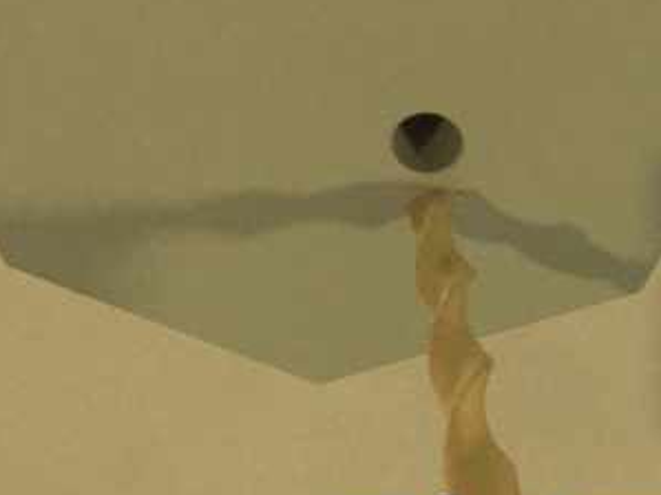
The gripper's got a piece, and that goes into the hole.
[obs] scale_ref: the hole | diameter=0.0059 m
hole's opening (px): (426, 144)
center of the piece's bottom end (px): (434, 202)
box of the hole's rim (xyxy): [391, 114, 461, 174]
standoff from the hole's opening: 0.4 mm
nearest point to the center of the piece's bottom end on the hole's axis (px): (426, 147)
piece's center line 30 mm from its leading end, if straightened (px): (438, 460)
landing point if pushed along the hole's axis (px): (434, 200)
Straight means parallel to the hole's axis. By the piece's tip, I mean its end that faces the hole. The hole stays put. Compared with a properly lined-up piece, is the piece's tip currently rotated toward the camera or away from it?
The tip is rotated 6° away from the camera.
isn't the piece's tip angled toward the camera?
no
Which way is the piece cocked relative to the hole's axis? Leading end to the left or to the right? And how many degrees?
left, 4°
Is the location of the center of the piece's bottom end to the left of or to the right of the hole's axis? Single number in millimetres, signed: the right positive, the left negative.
0.6
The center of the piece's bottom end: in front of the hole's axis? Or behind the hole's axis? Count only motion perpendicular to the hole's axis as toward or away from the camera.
behind
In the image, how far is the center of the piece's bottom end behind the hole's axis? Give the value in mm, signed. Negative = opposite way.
5.4
